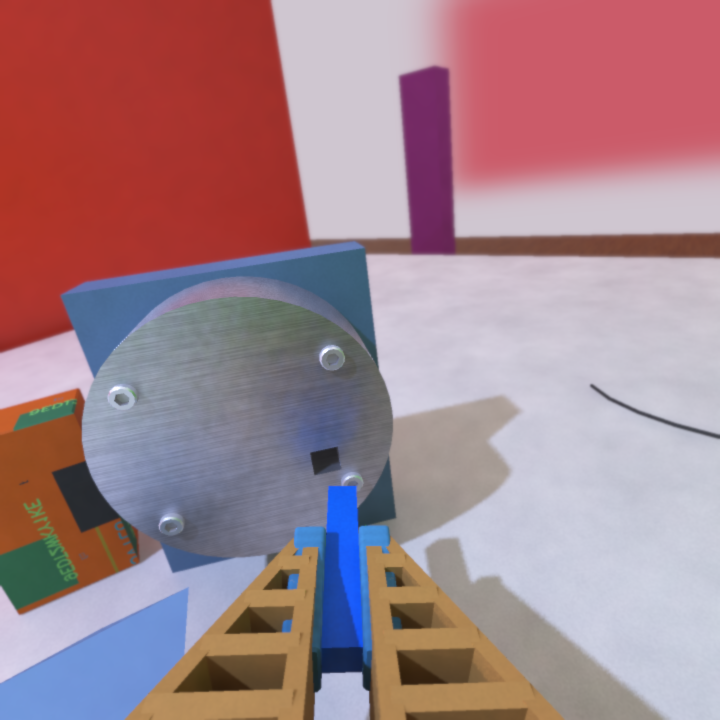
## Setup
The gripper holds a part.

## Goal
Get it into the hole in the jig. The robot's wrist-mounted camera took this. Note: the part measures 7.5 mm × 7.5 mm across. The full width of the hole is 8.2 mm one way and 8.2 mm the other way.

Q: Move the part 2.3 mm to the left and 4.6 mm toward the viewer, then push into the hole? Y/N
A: No. Swing the part's rear end 9° to the right, pivoting on its leading end. Roll it 8° anticlockwise, as seen from its rear end. Then make that move, and push it straight in.
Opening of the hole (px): (326, 461)
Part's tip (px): (342, 496)
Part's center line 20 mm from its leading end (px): (342, 558)
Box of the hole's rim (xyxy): [309, 446, 341, 475]
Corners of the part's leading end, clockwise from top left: (328, 486), (356, 485), (355, 507), (328, 507)
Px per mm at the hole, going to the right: 3.4
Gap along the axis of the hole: 11.3 mm
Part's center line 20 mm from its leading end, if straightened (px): (355, 554)
